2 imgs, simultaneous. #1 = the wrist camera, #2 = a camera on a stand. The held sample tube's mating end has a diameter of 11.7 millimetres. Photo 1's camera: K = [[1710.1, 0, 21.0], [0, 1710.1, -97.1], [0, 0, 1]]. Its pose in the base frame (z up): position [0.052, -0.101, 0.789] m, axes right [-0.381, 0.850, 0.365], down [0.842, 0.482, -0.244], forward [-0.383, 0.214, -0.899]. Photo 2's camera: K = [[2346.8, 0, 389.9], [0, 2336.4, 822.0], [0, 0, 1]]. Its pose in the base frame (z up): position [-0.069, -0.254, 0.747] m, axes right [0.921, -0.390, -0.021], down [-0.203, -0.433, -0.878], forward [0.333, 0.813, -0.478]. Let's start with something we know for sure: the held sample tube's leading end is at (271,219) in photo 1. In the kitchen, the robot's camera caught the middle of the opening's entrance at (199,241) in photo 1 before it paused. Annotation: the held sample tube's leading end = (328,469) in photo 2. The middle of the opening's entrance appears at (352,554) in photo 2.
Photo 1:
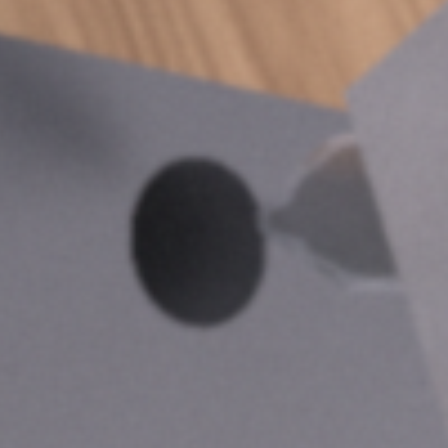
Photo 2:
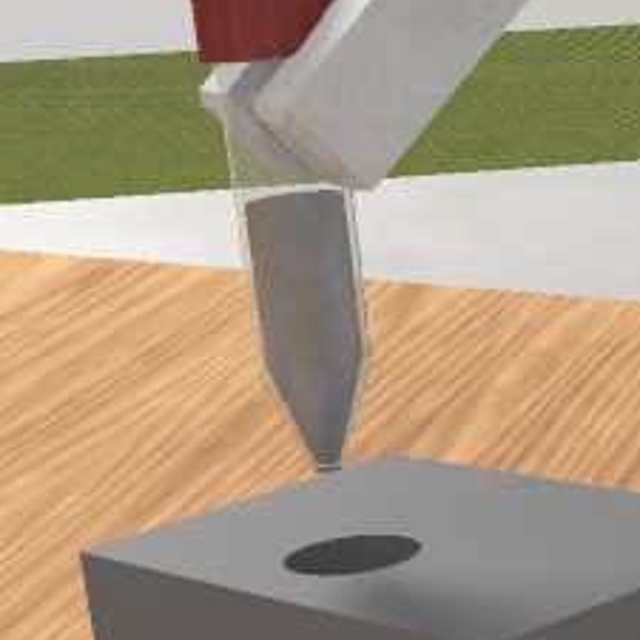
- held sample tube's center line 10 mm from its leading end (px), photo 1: (352,211)
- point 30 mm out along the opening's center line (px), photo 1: (445,221)
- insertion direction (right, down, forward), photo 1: [-0.50, 0.21, 0.84]
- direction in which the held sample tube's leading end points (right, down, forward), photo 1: [-0.49, 0.21, 0.84]
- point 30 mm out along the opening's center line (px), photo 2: (315,265)
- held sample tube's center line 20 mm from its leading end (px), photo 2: (303,273)
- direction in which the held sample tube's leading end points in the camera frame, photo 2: [0.11, 0.92, 0.38]
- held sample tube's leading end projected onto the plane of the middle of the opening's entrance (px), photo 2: (340,557)
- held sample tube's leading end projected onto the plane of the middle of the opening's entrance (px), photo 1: (203,225)
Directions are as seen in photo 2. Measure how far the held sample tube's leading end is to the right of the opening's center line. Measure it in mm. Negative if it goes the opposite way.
-1
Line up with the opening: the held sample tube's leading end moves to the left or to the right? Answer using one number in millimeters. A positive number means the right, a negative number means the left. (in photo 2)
1
